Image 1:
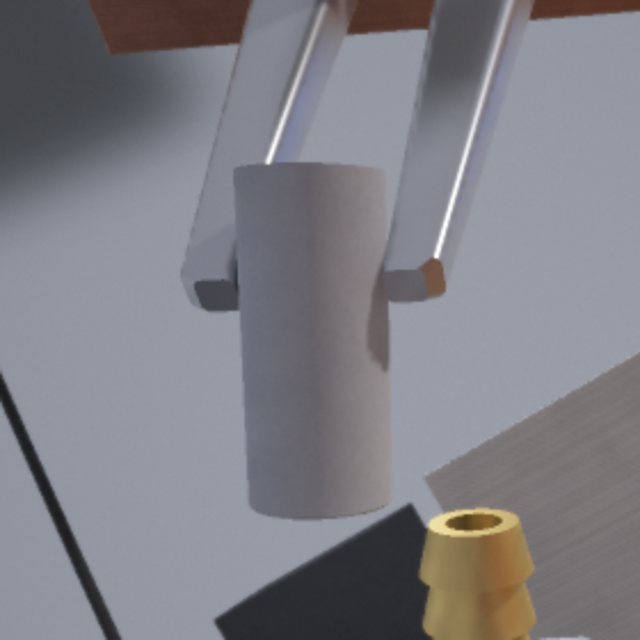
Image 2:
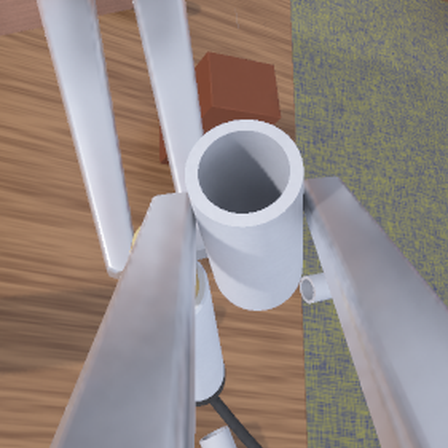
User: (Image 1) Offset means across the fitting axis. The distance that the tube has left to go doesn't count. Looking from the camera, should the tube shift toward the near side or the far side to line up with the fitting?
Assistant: Near side
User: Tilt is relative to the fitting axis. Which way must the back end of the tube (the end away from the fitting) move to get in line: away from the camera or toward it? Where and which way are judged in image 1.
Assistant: Toward it
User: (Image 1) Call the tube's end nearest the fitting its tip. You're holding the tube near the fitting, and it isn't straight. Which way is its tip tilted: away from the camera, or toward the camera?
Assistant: toward
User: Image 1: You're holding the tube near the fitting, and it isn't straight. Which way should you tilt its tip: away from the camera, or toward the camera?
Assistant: away
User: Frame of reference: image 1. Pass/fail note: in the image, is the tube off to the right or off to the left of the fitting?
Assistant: Off to the left
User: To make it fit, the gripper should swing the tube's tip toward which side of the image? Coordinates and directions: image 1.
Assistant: Right
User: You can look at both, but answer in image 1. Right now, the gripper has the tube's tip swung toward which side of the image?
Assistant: Left
